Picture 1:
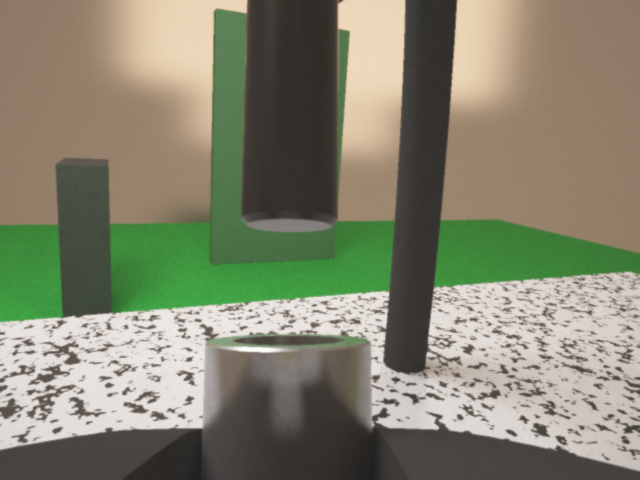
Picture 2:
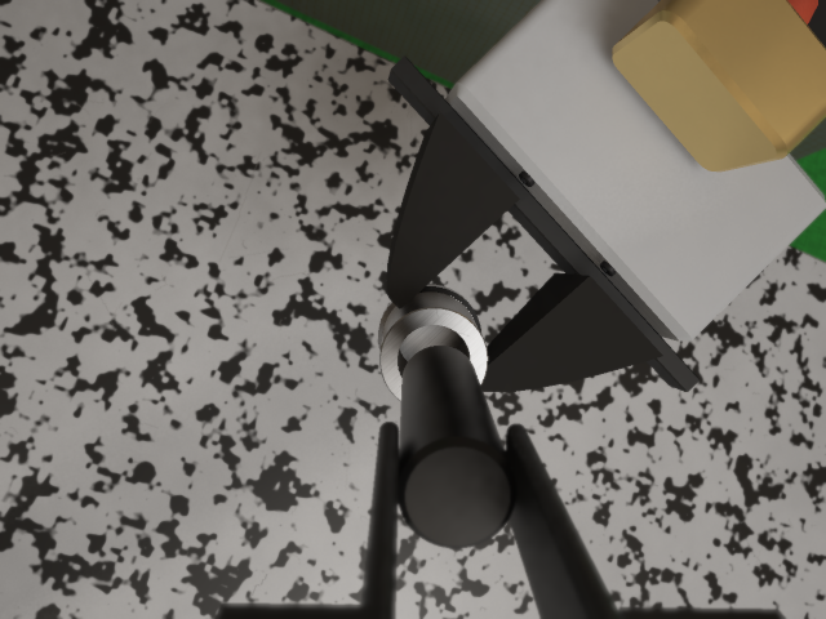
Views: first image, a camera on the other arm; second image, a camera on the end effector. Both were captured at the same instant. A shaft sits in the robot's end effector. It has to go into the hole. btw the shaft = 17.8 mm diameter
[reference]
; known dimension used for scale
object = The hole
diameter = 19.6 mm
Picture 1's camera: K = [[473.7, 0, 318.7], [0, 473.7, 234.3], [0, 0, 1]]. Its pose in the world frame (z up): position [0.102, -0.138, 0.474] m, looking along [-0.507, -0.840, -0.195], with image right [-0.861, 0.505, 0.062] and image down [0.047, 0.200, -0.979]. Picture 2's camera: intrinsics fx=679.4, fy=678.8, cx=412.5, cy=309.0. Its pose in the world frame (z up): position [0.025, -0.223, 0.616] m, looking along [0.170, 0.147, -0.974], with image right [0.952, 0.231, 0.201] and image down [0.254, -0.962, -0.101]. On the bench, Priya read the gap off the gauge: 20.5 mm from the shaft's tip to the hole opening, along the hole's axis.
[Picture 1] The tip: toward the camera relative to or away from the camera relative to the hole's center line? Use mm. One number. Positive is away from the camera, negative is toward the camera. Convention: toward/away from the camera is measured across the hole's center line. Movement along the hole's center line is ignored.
-0.5
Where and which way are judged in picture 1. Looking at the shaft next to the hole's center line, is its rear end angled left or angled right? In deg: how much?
0°
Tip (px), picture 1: (289, 226)
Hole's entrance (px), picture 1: (288, 339)
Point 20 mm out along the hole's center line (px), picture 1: (289, 229)
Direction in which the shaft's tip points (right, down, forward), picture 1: [-0.01, 0.99, -0.13]
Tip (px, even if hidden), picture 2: (439, 380)
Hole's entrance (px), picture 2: (433, 360)
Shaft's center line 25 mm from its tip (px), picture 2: (444, 414)
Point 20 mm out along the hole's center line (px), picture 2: (437, 381)
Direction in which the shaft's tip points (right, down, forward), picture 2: [-0.01, -0.17, 0.99]
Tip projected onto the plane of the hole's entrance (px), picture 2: (435, 359)
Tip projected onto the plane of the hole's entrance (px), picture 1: (288, 340)
